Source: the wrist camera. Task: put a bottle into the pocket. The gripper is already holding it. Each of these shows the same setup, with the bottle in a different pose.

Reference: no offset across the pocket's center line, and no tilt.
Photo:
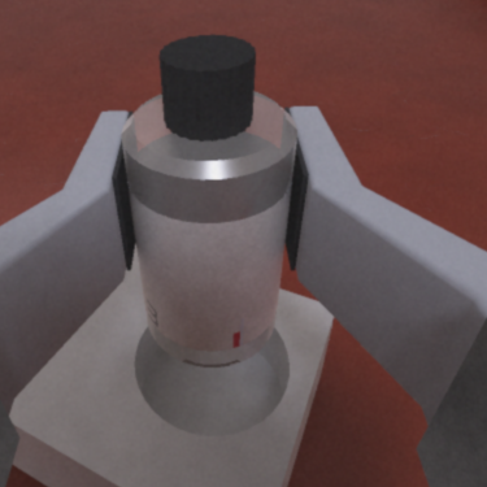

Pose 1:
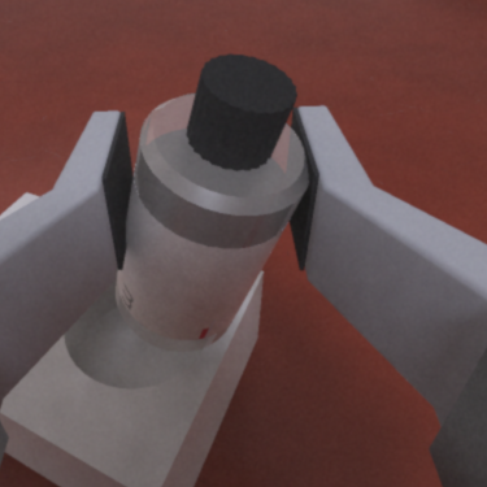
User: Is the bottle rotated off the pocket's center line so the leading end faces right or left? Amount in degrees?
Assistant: 12° left
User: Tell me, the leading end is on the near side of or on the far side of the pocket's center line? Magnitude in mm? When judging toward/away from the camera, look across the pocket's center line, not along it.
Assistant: 4.4 mm to the near side
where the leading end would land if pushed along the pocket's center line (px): [177, 326]

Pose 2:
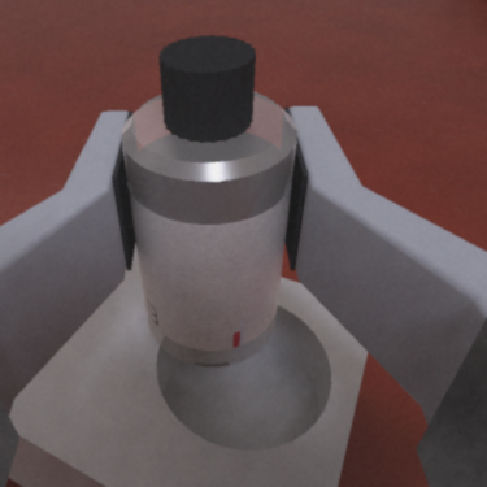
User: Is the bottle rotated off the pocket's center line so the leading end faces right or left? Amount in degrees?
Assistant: 0°
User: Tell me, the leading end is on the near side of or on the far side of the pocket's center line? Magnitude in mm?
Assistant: 7.7 mm to the far side
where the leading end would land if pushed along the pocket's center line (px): [210, 333]

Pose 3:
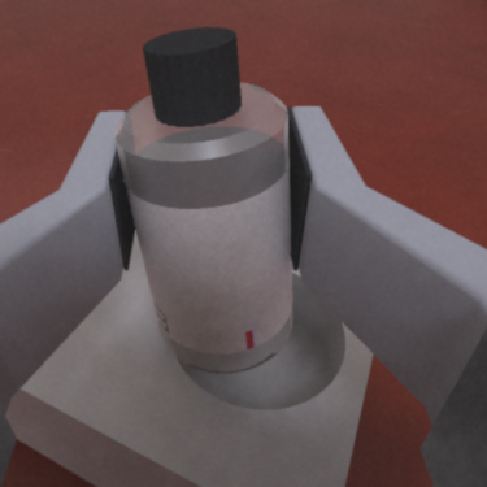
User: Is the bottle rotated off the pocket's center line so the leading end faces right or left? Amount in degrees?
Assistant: 6° right
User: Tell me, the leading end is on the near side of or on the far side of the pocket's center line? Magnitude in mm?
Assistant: 1.4 mm to the near side
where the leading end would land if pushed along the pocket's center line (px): [225, 328]

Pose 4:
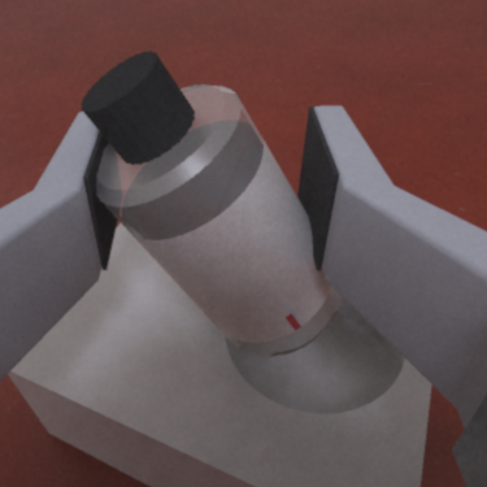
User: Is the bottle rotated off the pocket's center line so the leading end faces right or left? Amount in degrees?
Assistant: 21° right
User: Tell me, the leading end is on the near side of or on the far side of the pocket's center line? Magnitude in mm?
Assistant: 3.4 mm to the far side
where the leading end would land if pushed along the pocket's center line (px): [281, 316]

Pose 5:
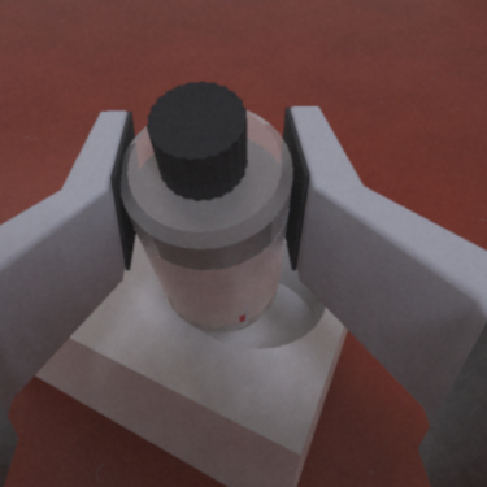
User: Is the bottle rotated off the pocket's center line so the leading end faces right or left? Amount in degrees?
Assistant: 2° right
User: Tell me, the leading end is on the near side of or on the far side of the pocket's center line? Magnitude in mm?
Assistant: 2.4 mm to the near side
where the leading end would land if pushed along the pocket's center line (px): [220, 289]

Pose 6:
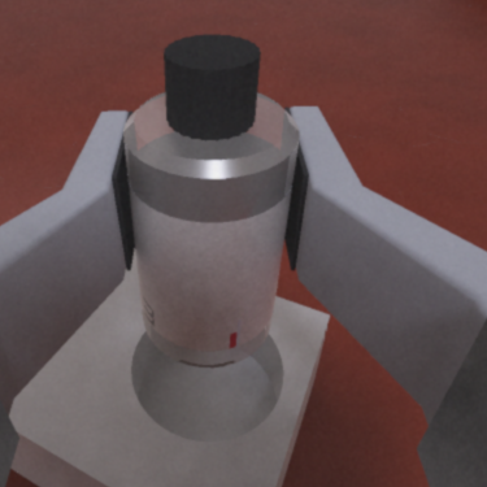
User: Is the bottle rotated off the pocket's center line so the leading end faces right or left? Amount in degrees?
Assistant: 1° left
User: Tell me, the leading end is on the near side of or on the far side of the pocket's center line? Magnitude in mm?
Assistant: 0.4 mm to the near side
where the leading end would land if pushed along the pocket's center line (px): [206, 365]

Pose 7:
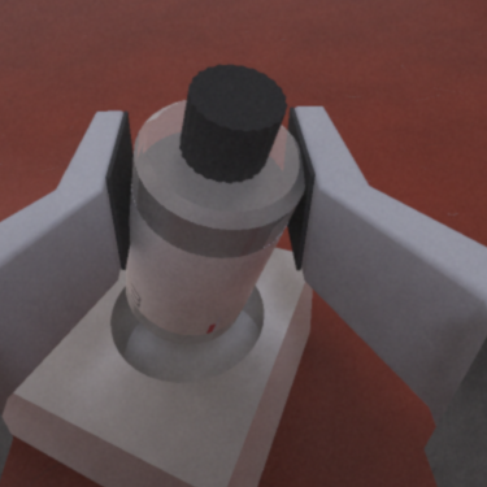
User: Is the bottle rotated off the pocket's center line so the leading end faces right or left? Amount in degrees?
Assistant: 12° left
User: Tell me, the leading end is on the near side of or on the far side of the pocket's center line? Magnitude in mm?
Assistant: 2.3 mm to the far side
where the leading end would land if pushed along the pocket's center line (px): [187, 303]
